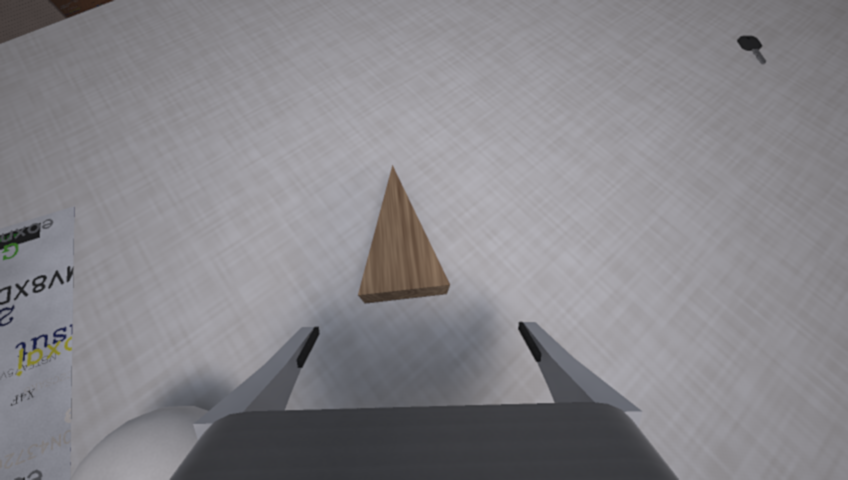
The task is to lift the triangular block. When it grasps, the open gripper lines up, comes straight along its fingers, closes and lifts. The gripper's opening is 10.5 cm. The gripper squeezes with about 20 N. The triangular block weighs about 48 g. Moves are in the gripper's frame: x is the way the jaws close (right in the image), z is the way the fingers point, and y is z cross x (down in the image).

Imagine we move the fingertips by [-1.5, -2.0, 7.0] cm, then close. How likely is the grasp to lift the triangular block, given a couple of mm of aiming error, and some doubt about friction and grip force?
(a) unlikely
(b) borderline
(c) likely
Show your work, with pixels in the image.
Open fingertips: [324, 250] and [468, 247]
Their height above the table: 1.3 cm
Way in: clear.
The fingers overlap it by 2.1 cm from their tips.
Width at the pads: 4.7 cm
Once gripped, the pads press on it about 20° from head-on.
Weight: about 48 g
Center of mass: [401, 250]
The pads can hold that.
Answer: c

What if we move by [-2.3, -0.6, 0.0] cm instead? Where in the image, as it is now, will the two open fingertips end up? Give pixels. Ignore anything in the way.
[274, 321] and [475, 316]

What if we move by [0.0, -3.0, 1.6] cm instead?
[322, 265] and [513, 261]
